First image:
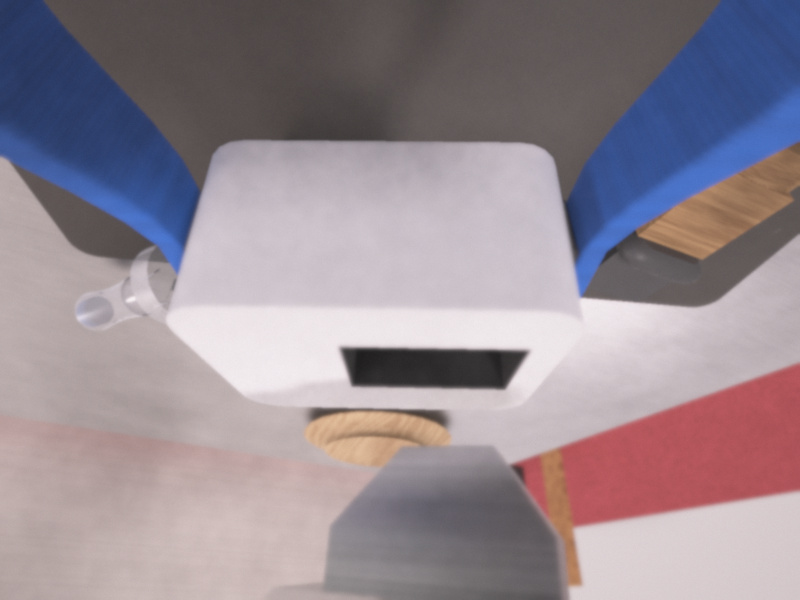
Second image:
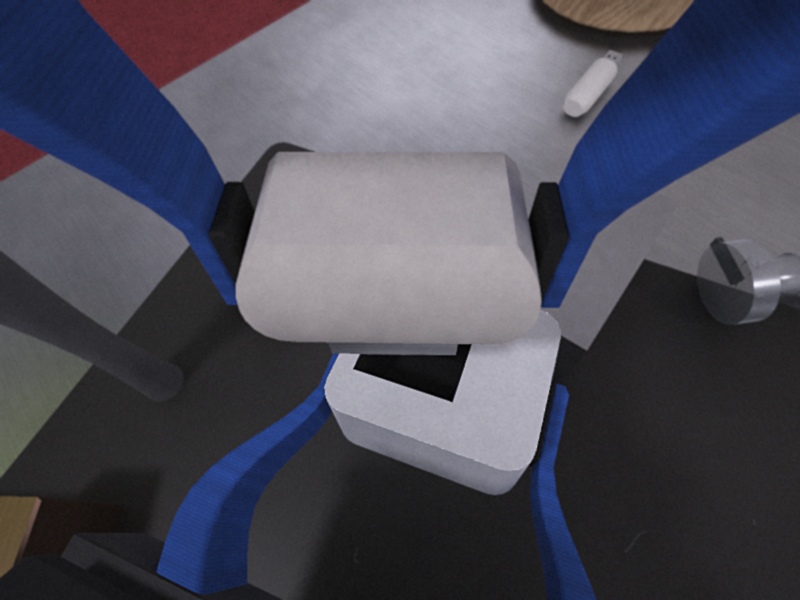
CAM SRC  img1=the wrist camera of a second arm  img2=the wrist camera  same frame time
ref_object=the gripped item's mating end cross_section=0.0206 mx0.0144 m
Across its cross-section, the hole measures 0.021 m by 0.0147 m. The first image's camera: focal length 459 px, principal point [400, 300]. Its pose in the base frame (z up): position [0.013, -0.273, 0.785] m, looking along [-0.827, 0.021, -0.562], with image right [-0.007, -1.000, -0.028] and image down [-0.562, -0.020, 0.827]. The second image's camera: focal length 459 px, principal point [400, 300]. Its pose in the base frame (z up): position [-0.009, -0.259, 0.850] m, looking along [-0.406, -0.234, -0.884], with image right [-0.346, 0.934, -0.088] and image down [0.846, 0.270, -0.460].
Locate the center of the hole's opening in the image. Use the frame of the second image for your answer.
[414, 353]
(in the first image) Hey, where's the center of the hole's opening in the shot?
[431, 370]
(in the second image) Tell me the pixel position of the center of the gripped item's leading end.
[396, 338]
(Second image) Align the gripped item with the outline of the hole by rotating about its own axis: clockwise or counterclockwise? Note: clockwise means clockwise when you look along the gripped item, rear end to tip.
Clockwise
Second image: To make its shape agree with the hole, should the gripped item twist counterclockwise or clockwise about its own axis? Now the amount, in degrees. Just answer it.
Clockwise, 19°
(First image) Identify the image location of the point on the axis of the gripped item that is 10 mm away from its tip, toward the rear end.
[453, 556]
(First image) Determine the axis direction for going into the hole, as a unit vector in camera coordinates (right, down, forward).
[0.02, -0.89, 0.46]
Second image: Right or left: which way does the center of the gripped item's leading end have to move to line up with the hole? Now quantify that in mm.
Right, 3 mm
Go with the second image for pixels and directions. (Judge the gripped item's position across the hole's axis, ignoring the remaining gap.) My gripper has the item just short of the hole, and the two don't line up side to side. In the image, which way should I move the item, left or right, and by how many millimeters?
Right, 3 mm
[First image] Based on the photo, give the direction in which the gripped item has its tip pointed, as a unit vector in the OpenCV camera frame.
[0.06, -0.88, 0.46]
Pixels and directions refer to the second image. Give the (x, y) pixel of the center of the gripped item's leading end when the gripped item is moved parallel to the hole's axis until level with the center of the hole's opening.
[399, 362]
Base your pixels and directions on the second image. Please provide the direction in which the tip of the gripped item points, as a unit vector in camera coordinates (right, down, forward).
[0.02, 0.54, 0.84]
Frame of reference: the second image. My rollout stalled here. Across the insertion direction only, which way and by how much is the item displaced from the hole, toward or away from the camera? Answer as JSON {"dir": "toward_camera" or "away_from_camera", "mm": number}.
{"dir": "toward_camera", "mm": 2}
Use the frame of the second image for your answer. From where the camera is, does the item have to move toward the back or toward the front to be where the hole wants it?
back
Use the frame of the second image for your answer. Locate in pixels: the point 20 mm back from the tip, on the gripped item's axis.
[392, 276]
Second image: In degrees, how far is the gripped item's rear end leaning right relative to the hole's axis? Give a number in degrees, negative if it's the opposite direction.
2
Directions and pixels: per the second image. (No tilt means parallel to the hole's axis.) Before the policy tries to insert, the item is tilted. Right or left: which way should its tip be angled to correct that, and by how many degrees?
Right, 2 degrees
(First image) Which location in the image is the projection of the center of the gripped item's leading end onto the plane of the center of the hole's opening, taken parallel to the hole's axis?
[451, 362]
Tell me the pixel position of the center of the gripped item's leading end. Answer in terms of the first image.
[453, 451]
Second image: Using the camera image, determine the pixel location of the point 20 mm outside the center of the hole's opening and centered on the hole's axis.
[411, 300]
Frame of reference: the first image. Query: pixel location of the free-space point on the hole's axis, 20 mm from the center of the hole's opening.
[433, 551]
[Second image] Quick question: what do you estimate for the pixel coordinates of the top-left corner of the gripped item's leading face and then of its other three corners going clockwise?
[371, 322], [421, 323], [421, 355], [369, 354]
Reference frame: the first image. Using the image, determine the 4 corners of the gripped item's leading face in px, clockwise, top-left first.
[402, 446], [492, 445], [503, 456], [421, 456]
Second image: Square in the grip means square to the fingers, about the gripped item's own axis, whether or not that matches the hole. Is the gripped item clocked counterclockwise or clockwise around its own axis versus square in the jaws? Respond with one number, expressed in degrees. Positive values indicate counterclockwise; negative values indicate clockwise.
0
